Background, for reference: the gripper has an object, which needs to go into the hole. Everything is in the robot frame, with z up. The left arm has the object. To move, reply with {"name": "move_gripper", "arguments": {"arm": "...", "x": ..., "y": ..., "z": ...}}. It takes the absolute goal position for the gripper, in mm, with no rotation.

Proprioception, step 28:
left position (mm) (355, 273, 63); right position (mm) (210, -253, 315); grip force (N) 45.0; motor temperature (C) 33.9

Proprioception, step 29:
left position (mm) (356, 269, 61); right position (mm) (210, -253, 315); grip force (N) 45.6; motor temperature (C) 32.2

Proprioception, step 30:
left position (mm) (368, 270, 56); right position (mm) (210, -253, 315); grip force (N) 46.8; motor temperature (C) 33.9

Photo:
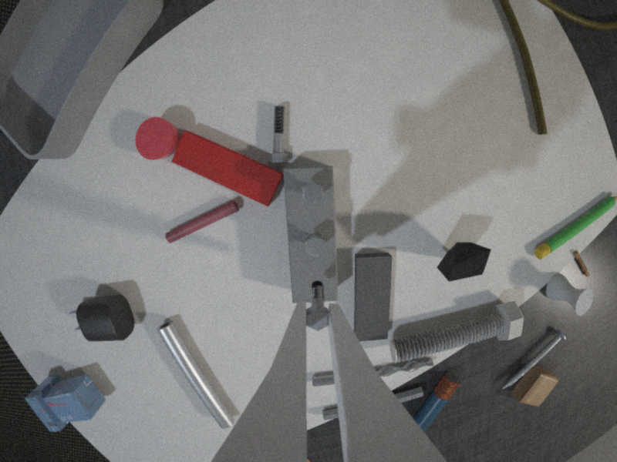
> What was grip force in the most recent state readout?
46.8 N

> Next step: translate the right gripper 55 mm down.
{"name": "move_gripper", "arguments": {"arm": "right", "x": 210, "y": -253, "z": 260}}
